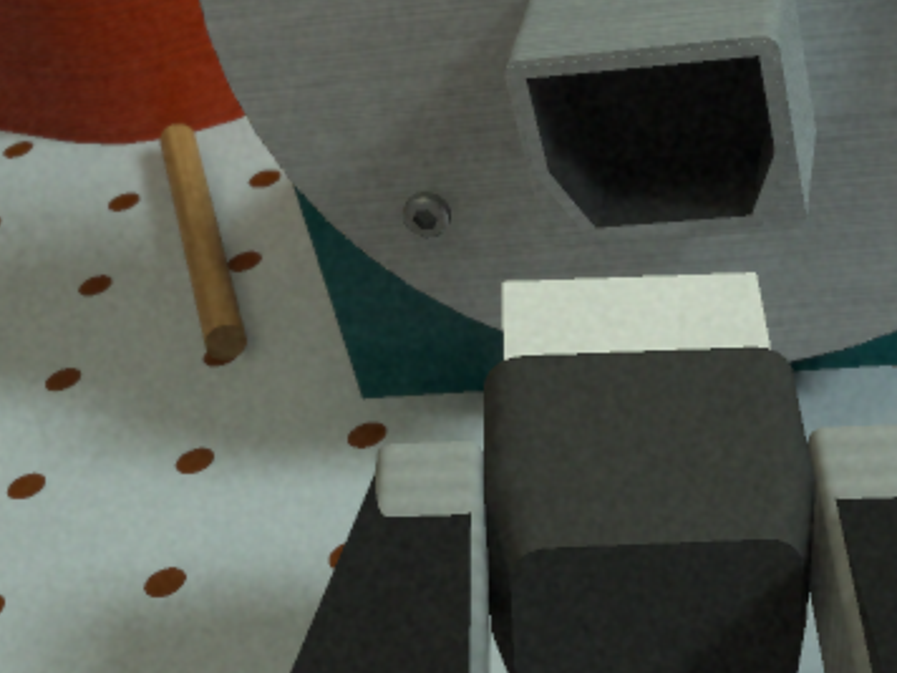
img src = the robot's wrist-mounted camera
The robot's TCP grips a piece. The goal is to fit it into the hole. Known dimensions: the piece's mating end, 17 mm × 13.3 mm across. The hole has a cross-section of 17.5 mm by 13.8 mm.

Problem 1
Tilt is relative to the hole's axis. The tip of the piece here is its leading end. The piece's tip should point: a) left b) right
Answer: b

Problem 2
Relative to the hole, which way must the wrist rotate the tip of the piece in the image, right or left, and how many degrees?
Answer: Right, 10.4 degrees

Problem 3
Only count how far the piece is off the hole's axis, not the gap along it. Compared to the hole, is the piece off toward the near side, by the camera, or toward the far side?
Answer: Toward the far side, 4.5 mm.

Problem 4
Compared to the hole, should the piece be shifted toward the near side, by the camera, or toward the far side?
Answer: Toward the near side, 4.5 mm.

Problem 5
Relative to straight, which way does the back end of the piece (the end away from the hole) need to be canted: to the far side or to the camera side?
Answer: Far side

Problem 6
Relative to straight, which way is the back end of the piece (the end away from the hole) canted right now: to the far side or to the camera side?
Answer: Camera side

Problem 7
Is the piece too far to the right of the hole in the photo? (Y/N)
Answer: Y

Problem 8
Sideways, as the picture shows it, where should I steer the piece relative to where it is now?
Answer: Further left

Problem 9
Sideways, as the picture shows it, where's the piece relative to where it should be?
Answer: Too far right

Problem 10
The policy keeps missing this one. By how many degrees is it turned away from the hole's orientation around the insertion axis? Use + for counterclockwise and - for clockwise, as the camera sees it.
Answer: -10.3°
